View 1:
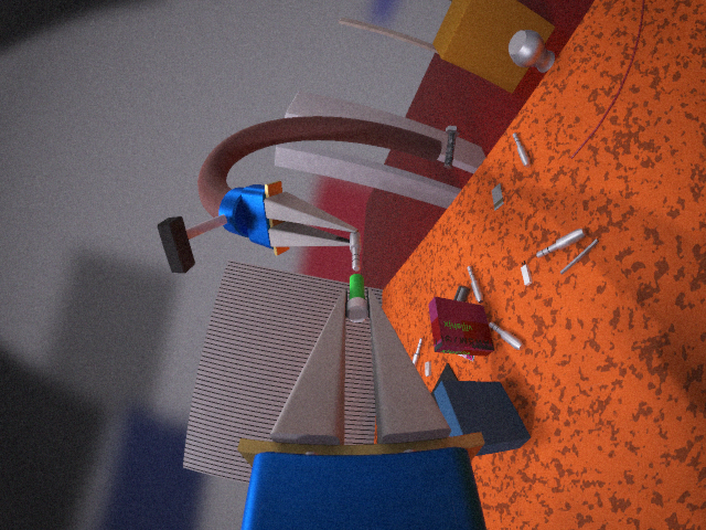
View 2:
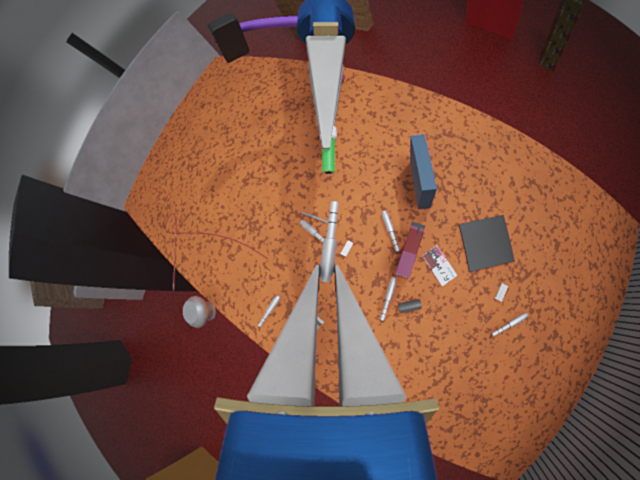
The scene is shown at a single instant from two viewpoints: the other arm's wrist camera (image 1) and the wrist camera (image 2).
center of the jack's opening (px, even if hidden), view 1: (356, 279)
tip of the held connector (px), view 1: (356, 268)
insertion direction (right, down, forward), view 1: [0.01, 0.50, -0.86]
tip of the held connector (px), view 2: (334, 202)
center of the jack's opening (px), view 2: (328, 172)
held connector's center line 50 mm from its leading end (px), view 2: (327, 265)
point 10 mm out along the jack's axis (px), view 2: (328, 184)
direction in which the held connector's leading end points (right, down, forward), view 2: [0.12, -0.99, 0.11]
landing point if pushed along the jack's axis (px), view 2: (334, 172)
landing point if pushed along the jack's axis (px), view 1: (356, 284)
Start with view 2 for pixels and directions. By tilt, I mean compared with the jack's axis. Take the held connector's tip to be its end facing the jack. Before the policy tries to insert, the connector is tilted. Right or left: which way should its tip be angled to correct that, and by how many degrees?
Left, 7 degrees
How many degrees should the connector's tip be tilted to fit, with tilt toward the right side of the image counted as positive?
-7°
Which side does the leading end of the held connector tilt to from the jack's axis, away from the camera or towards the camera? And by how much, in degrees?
away, 1°
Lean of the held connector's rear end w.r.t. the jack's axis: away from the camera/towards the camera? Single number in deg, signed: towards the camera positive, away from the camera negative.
1
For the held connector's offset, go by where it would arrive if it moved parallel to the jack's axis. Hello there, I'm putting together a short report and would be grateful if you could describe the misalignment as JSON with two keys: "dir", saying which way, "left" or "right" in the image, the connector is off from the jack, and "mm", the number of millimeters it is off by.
{"dir": "right", "mm": 4.7}
